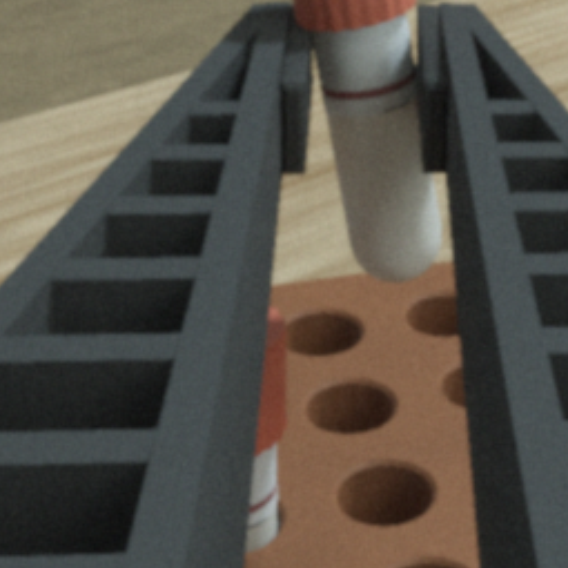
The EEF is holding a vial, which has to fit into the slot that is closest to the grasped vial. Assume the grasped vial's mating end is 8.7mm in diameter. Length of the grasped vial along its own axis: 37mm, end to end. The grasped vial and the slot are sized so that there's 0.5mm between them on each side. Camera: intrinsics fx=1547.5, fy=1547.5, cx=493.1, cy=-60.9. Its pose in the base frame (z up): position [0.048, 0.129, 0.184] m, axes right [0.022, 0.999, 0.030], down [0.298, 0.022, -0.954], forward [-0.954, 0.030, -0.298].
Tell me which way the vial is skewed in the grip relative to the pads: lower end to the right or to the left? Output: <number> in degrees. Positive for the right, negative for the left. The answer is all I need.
+10

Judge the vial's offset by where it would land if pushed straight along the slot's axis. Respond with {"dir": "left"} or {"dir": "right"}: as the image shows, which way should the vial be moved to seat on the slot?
{"dir": "left"}

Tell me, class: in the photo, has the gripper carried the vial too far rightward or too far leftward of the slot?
It has carried it too far rightward.

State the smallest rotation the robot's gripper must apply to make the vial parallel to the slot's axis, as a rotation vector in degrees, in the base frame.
[-10, 2, 0]

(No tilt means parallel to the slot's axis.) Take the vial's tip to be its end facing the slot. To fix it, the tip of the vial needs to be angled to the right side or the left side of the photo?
It needs to be angled to the left side.

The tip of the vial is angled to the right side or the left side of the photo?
It is angled to the right side.

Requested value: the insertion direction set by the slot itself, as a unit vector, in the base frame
[0.00, 0.00, -1.00]

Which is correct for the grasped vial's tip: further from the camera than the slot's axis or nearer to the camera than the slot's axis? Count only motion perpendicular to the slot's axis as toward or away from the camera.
Nearer

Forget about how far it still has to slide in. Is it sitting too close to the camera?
Yes

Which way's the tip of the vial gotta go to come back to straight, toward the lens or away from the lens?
Away

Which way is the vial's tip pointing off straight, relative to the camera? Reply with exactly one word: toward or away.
toward

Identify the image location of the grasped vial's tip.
[402, 276]

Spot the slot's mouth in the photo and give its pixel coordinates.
[385, 491]

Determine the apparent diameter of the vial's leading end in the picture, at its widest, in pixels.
42

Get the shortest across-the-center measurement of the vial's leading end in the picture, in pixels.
19

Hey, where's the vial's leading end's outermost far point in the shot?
[402, 266]

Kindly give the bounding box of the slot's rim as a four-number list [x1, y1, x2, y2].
[337, 461, 432, 522]

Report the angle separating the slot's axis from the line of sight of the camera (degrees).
53

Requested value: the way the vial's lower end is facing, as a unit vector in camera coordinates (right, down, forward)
[0.14, 0.95, 0.26]

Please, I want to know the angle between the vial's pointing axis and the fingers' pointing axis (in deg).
93

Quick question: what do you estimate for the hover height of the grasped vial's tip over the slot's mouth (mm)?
24.6

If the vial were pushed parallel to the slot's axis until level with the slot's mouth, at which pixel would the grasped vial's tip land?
[399, 496]

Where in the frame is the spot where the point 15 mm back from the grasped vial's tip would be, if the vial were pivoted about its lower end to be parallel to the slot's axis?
[404, 130]
